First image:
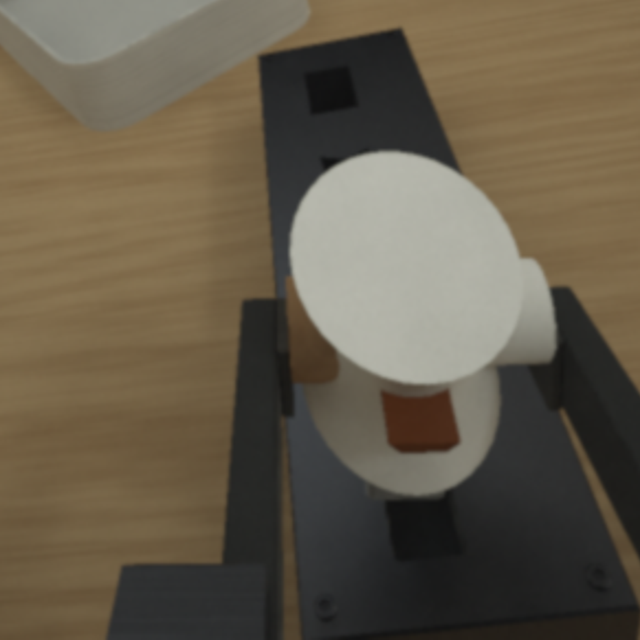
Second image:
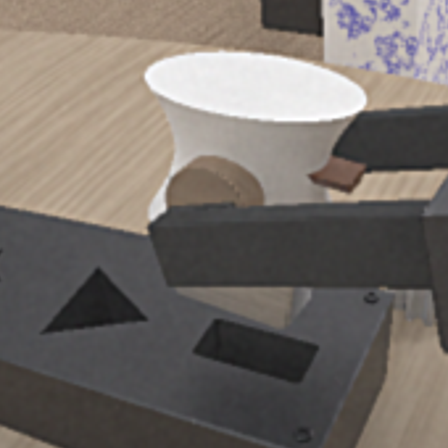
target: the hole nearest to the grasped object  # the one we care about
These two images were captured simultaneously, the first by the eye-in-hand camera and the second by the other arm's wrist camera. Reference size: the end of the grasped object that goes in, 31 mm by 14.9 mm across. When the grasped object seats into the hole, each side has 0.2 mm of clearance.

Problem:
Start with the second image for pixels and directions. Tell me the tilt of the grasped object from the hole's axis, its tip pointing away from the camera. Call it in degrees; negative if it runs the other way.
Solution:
-4

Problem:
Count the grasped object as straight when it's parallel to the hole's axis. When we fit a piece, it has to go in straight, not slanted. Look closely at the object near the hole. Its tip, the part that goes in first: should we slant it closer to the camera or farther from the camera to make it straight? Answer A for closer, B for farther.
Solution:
B

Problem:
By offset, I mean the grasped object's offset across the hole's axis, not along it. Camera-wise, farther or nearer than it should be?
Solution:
Nearer

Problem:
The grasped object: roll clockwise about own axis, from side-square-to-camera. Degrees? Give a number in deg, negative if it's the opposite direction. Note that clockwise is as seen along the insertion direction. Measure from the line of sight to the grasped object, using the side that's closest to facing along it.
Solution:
+25

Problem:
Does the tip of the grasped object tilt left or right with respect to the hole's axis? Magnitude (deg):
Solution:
Left, 6 deg

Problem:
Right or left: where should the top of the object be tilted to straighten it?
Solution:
left

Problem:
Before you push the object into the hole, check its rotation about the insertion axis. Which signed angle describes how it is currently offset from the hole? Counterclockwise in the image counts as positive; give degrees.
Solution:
-3°

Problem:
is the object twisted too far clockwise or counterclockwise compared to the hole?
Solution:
clockwise

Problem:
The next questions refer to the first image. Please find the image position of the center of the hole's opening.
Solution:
[414, 480]

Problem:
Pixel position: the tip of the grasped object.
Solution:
[393, 423]

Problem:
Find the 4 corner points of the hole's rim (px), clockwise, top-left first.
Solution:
[368, 418], [432, 409], [469, 554], [394, 562]

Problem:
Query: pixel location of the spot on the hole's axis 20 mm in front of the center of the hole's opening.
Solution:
[405, 429]

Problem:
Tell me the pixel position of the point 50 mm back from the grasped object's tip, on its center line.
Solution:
[400, 270]

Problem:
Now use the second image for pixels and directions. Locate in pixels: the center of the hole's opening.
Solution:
[255, 349]

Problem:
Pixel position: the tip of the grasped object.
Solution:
[242, 296]

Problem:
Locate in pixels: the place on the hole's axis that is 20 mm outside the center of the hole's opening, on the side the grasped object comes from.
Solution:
[251, 292]

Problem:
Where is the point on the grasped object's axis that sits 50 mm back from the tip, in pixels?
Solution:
[252, 106]

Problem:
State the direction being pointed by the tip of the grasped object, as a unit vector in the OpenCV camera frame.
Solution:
[-0.04, 0.72, 0.69]

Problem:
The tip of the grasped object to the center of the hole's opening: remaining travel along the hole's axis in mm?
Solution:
20 mm

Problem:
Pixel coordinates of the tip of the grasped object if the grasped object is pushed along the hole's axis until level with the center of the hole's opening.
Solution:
[247, 353]

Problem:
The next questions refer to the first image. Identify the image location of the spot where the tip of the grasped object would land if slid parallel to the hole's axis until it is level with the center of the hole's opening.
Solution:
[403, 475]
